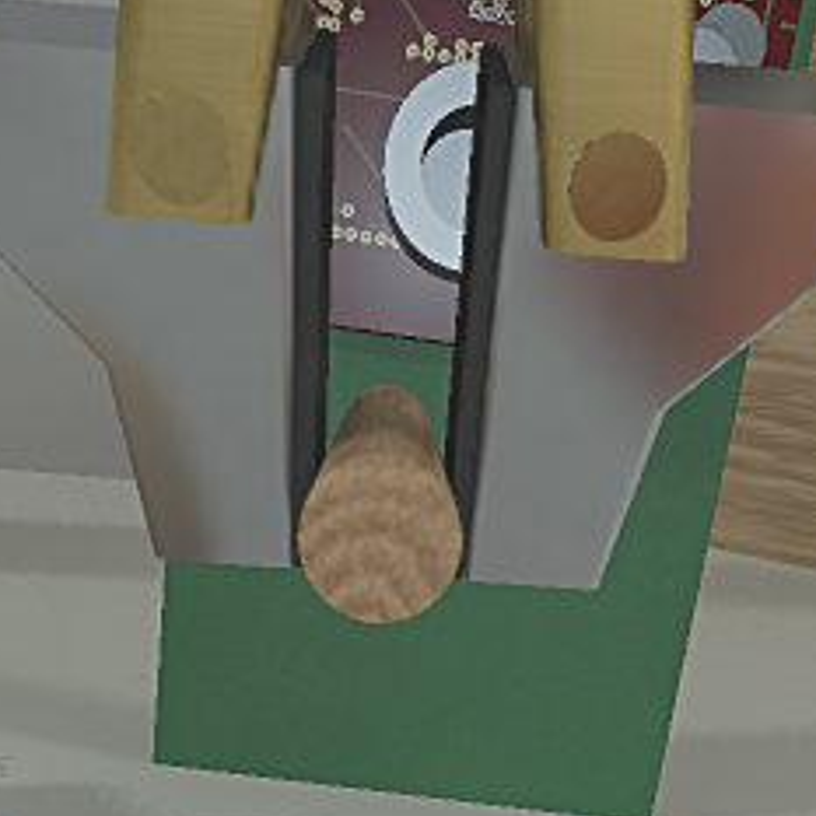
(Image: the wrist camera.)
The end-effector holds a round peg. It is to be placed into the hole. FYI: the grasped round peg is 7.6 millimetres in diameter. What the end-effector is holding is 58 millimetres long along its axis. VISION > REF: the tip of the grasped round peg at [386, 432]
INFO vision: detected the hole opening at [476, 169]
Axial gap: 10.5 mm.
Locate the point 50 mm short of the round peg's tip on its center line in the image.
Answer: [381, 516]
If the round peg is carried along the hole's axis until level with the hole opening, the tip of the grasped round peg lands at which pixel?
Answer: [385, 429]
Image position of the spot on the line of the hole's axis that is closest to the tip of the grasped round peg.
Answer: [486, 148]
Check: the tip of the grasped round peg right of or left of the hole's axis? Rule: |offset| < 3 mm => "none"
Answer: left
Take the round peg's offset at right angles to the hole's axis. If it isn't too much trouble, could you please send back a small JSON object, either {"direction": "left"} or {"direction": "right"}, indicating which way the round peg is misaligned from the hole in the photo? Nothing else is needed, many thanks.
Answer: {"direction": "left"}
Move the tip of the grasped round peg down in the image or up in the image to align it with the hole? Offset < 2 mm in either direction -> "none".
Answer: up
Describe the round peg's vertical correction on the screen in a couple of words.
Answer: Move it up
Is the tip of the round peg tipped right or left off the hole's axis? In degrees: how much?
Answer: right, 1°
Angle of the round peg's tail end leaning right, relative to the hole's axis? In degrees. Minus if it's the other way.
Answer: -1
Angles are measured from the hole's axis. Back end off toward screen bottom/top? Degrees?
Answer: Toward screen bottom, 3°
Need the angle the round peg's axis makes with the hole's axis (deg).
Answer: 3°
